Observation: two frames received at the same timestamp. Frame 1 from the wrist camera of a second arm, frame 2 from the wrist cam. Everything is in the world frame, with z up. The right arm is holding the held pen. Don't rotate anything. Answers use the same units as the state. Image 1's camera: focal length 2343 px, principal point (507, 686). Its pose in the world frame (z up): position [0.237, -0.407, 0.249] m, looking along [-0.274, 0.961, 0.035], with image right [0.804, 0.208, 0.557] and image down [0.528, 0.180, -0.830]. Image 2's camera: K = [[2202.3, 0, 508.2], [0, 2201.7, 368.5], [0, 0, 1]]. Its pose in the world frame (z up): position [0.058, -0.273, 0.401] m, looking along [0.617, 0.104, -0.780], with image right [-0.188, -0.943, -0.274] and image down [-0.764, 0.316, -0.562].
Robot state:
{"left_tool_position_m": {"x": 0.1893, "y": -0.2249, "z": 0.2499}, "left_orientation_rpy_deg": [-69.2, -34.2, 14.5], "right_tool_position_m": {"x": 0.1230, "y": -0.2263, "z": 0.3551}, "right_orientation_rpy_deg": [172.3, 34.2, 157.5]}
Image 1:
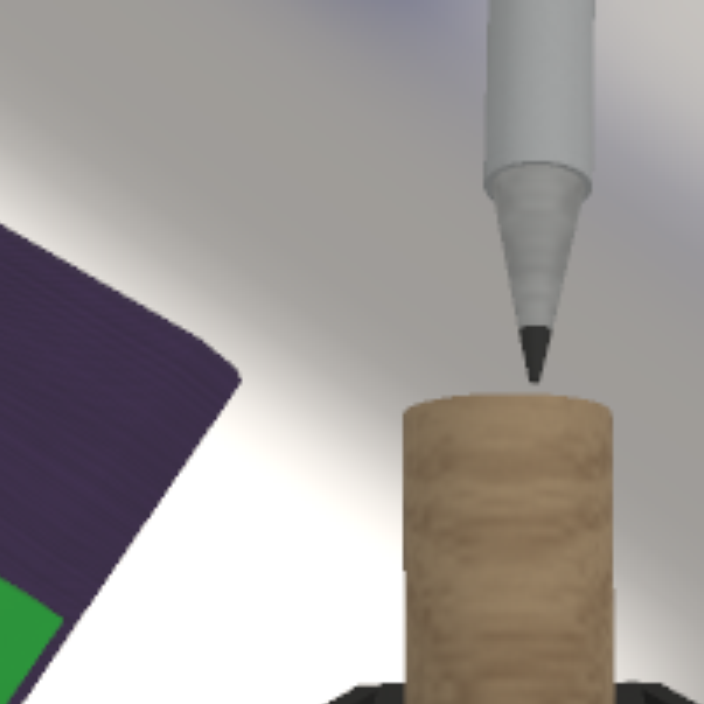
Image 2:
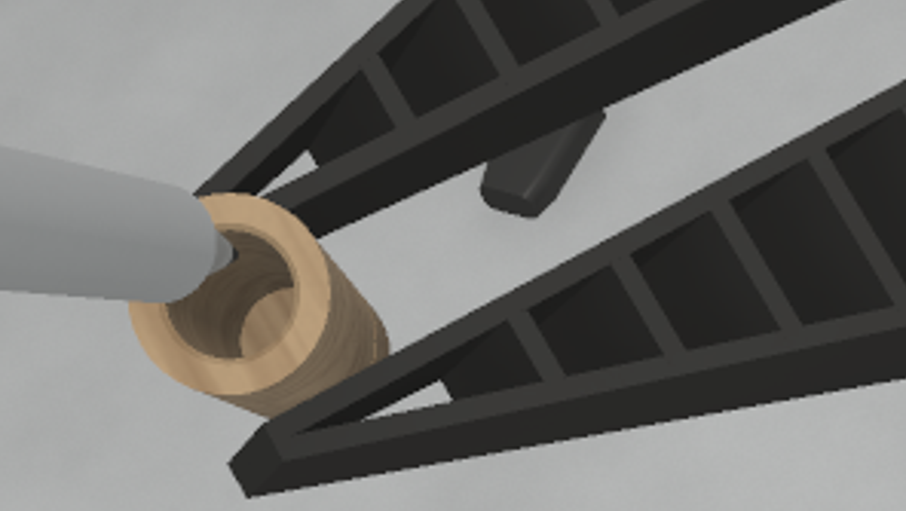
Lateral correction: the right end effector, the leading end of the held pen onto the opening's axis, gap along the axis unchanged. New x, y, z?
{"x": 0.1209, "y": -0.2247, "z": 0.3539}
